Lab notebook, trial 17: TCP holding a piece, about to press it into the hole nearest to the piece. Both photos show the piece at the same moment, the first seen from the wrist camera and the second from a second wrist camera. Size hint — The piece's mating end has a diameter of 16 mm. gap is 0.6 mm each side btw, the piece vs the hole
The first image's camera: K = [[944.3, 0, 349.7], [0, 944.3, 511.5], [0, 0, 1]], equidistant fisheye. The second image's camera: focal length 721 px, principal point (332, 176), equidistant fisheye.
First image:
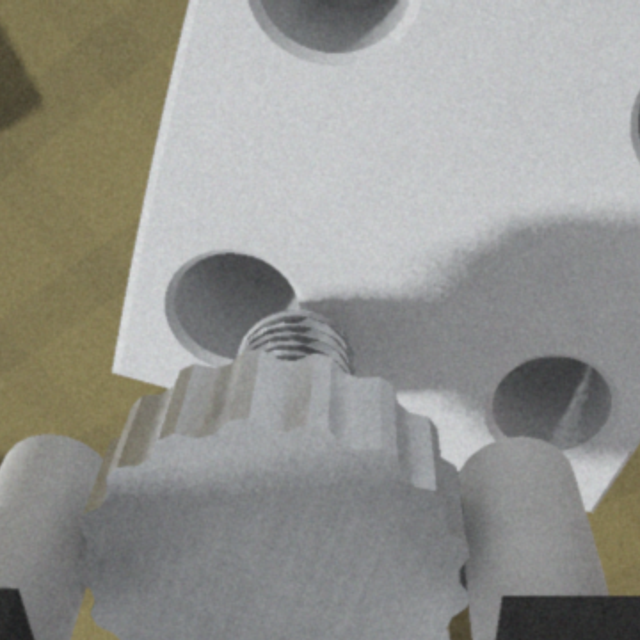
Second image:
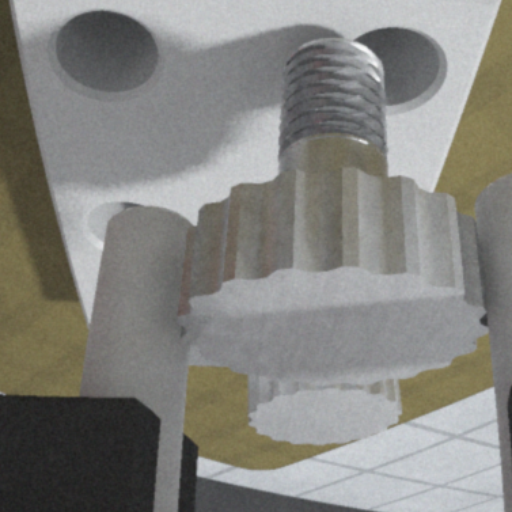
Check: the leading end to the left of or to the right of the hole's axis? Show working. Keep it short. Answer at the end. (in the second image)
Leading end at (333, 70), hole at (388, 73)
Gap along the axis ≈ 3.1 mm
Pushed straight in, it lands at (331, 58)
Its miss has a component of 54.6 px left
Scale that way ≈ 6.17 px/mm
Offset = 54.6 / 6.17 = 8.8 mm
=> Left

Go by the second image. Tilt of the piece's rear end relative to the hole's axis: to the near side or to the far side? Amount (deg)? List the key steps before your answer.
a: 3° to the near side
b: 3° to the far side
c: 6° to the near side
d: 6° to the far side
Leading end at (333, 70)
30 mm back along its center line: (333, 237)
If it were straight, that would be at (346, 223)
The difference has a component of 14.0 px to the far side
At about 4.58 px/mm, that's 14.0 / 4.58 = 3.1 mm
Its rear end leans asin(3.1 / 30) = 6° that way, so its leading end points to the near side
=> d

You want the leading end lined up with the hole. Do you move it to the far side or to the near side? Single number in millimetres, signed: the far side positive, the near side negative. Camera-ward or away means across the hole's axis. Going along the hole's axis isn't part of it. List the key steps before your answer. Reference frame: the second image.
The second image: leading end at (333, 70), hole at (388, 73)
The first image: leading end at (297, 359), hole at (234, 312)
Let g be the gap along the axis, d the offset away from the second image's camera, and s the offset to the right in the second image
s ≈ -8.9 mm
In the second image it looks -1.9 mm out along the axis: 0.66 g + 0.75 d + 0.04 s = -1.9
In the first image it looks 3.3 mm out along the axis: 0.56 g - 0.79 d + 0.25 s = 3.3
Solving: g = 3.1 mm, d = -4.8 mm
=> 4.8

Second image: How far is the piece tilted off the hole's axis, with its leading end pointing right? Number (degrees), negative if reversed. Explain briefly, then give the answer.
Leading end at (333, 70)
30 mm back along its center line: (333, 237)
If it were straight, that would be at (346, 223)
The difference has a component of 15.9 px left
At about 7.65 px/mm, that's 15.9 / 7.65 = 2.1 mm
Its rear end leans asin(2.1 / 30) = 4° that way, so its leading end points right
=> 4

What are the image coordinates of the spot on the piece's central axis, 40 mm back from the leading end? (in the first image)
(274, 557)

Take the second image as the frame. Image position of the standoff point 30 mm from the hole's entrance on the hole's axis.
(412, 217)

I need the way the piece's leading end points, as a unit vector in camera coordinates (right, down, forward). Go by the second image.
[0.00, -0.82, 0.57]

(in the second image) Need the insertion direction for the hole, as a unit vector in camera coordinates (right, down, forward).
[-0.06, -0.75, 0.65]

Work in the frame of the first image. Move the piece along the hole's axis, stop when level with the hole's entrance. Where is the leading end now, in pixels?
(300, 346)
